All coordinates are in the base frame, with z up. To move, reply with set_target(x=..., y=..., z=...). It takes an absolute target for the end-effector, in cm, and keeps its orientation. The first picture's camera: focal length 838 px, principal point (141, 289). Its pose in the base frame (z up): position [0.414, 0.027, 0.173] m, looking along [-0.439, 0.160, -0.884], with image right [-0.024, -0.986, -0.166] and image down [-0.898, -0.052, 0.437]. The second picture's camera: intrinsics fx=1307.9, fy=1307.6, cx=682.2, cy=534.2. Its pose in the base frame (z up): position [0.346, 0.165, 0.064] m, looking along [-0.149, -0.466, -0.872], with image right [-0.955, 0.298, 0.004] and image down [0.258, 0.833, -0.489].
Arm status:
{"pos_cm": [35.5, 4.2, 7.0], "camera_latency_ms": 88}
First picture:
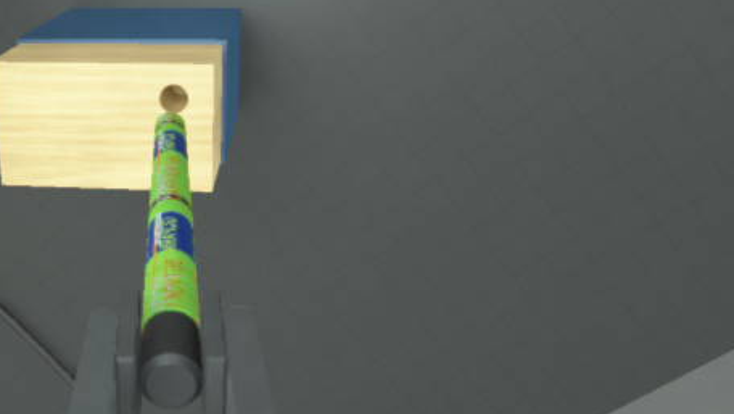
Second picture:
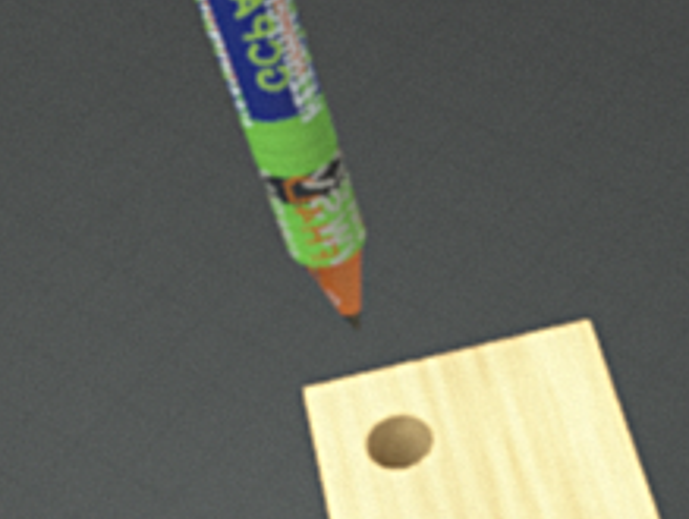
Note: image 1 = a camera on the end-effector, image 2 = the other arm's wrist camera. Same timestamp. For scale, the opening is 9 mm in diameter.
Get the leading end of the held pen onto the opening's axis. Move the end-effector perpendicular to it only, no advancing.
set_target(x=35.4, y=4.4, z=7.0)

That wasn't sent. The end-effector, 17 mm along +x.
set_target(x=37.2, y=4.2, z=7.0)

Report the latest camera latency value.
88 ms
